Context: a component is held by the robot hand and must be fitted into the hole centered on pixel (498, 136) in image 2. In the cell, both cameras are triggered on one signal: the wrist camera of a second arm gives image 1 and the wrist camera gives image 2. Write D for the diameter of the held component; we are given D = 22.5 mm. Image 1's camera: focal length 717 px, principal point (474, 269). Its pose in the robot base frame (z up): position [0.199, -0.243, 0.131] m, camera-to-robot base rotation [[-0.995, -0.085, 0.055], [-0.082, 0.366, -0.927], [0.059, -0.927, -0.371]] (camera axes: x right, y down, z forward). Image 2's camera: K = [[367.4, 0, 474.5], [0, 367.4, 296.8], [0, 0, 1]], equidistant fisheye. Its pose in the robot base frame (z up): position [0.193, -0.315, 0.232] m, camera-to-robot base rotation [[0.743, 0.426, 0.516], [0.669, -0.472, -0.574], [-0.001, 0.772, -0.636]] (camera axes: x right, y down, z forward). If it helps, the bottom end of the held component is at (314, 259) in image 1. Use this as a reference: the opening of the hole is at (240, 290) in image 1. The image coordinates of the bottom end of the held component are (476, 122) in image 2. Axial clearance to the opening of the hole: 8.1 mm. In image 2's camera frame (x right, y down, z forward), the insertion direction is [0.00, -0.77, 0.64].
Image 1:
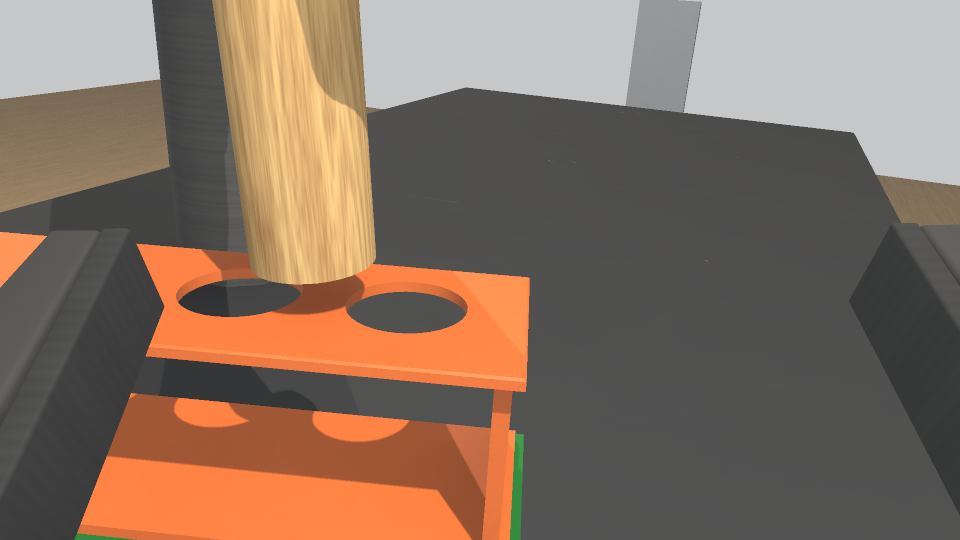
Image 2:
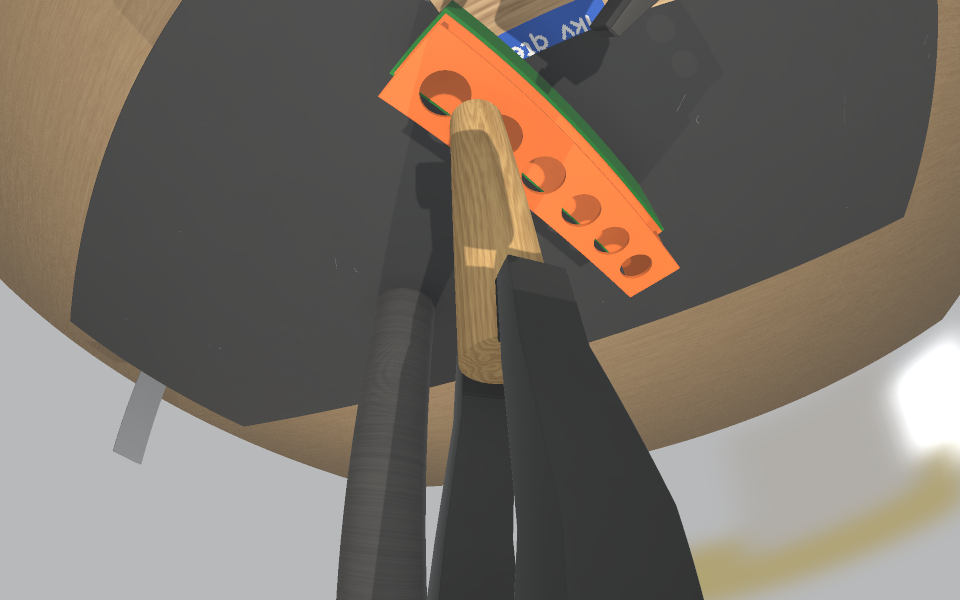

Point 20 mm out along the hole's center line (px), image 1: (233, 188)
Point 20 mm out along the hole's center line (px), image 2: (500, 156)
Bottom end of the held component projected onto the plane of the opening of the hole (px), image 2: (476, 115)
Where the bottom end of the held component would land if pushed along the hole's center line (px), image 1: (315, 299)
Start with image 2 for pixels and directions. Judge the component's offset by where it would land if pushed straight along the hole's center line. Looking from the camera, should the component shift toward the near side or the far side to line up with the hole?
Far side
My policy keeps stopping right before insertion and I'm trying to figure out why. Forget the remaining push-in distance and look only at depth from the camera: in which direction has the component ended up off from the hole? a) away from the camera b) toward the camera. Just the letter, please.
b
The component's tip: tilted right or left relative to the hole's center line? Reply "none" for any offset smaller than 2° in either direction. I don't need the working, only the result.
Left
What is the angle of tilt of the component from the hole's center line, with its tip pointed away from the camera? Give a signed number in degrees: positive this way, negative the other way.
-2
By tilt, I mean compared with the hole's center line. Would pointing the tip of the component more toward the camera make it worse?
Yes
